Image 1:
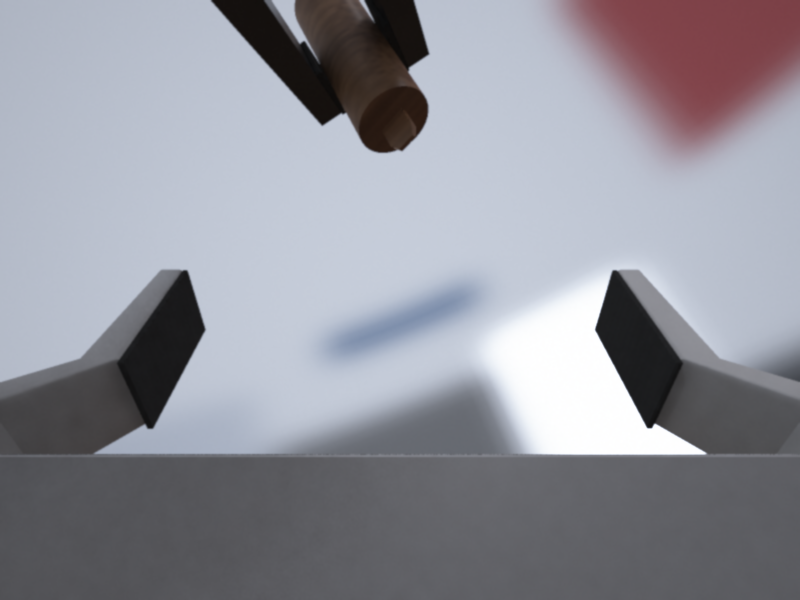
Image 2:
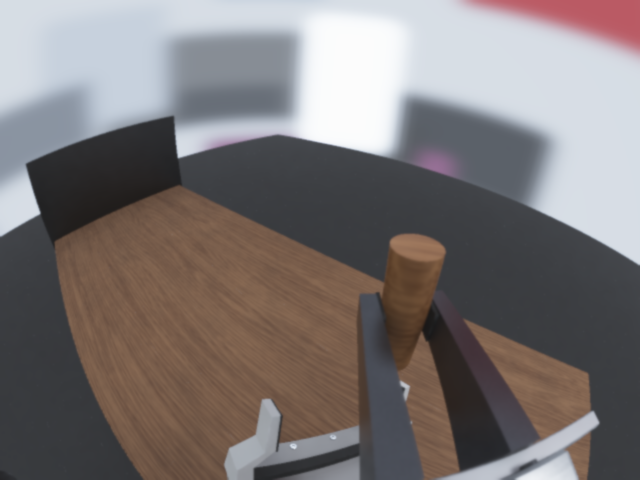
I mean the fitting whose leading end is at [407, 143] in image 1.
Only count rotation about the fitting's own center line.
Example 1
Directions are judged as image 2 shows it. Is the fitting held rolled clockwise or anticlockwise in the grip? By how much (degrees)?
20° clockwise

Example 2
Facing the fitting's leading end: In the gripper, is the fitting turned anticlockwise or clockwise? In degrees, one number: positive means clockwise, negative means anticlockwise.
-20
